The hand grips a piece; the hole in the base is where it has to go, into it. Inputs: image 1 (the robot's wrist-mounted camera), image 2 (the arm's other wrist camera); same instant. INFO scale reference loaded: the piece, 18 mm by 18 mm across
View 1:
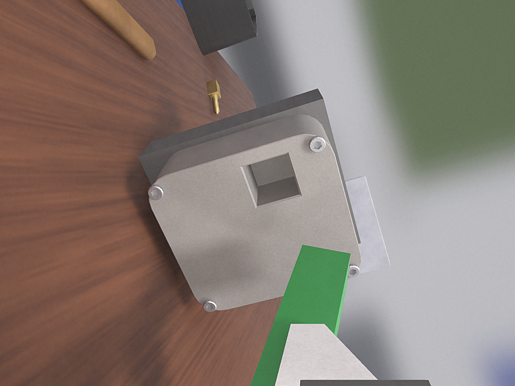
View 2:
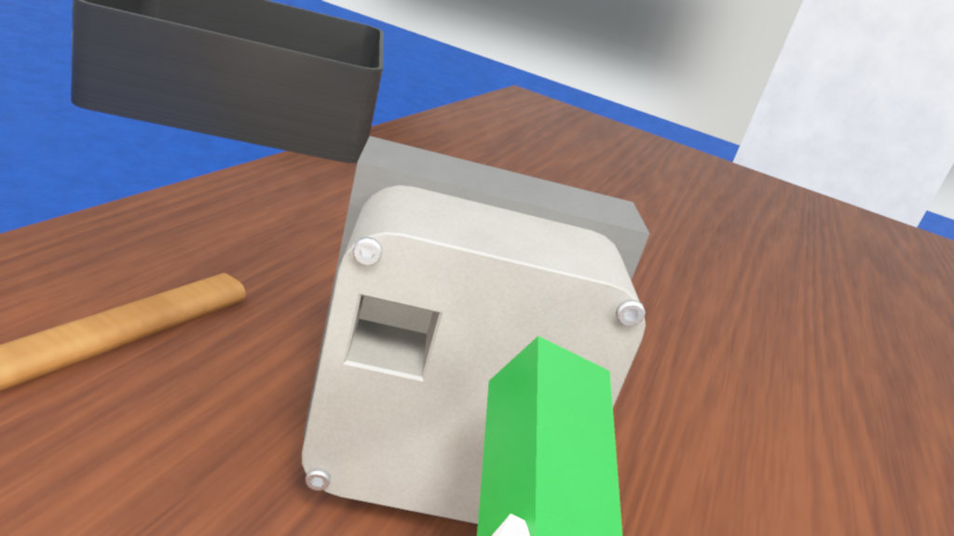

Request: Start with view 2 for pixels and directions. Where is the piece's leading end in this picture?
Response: (548, 375)

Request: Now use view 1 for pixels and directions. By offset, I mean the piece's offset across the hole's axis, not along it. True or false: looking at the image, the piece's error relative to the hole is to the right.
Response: True

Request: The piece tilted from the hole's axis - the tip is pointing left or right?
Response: Right

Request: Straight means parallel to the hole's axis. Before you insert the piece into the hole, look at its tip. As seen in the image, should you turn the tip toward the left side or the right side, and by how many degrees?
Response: The left side, 17 degrees

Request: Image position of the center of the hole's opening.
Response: (271, 181)

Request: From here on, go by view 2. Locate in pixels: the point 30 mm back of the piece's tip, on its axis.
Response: (548, 507)

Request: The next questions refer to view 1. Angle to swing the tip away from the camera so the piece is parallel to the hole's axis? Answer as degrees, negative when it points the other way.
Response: 3

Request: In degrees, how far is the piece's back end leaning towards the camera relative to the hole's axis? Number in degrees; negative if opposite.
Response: -3

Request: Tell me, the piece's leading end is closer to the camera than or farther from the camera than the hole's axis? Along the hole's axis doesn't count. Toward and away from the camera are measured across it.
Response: Farther

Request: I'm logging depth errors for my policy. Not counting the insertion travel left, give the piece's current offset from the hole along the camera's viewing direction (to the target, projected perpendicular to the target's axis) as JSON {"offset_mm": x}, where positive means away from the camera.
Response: {"offset_mm": 31}

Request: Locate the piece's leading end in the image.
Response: (324, 267)

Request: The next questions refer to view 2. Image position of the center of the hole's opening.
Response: (392, 338)

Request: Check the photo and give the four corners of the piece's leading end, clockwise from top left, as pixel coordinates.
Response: (488, 380), (538, 335), (609, 370), (557, 411)

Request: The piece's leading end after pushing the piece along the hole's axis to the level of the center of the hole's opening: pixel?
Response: (541, 330)

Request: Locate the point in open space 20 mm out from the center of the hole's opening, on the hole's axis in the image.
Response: (382, 389)

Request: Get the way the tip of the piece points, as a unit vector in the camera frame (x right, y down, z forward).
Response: [0.08, -0.69, 0.72]

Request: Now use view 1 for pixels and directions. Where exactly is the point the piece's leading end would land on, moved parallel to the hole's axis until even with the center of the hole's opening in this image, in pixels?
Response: (319, 242)

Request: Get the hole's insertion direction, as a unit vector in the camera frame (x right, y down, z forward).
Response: [0.03, -0.42, 0.90]

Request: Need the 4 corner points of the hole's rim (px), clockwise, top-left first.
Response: (242, 167), (287, 154), (299, 195), (256, 207)

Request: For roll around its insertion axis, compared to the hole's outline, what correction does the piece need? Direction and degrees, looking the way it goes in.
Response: Counterclockwise 18°

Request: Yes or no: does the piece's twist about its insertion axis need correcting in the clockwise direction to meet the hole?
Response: No

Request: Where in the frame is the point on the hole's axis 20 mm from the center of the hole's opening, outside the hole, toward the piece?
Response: (271, 204)

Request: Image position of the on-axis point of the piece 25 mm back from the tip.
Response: (311, 315)

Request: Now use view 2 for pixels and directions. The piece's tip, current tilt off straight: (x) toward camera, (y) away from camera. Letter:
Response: x

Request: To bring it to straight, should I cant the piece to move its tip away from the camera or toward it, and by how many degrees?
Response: Tip away from the camera, 17°

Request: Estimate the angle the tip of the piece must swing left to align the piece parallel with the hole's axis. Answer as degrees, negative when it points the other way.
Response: 4

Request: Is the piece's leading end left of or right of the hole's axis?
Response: Right

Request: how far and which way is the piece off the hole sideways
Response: 35 mm right
